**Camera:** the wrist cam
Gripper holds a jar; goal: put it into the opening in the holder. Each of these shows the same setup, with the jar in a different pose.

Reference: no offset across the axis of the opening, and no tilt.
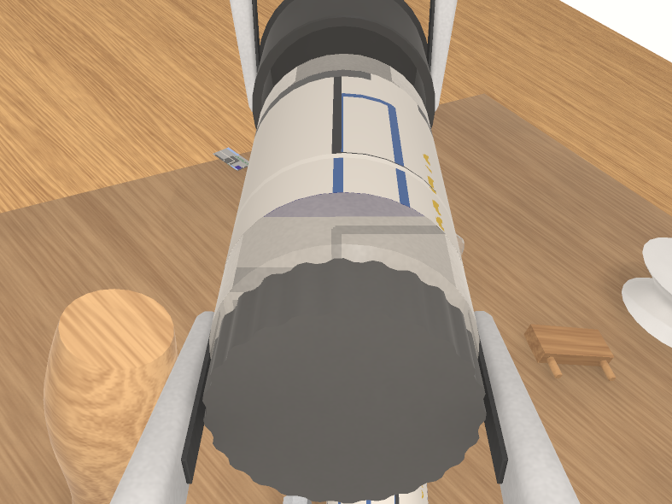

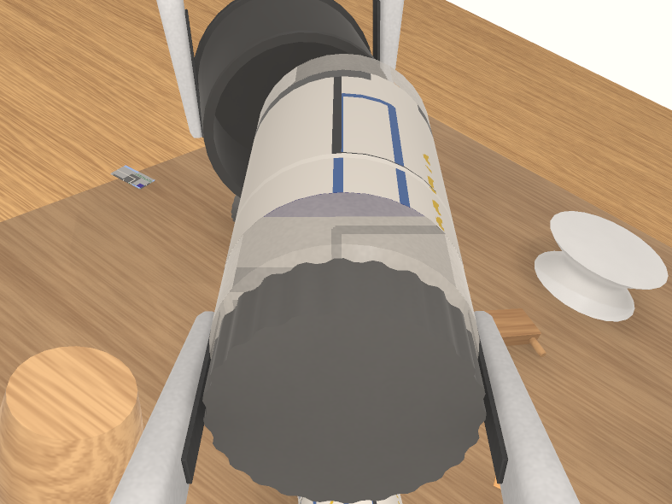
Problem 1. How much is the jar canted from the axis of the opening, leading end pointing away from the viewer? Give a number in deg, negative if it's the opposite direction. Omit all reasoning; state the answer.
5

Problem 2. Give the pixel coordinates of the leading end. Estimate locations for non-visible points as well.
[343, 137]

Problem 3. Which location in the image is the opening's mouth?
[302, 131]

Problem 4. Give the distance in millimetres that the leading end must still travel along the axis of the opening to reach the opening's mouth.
4.2 mm
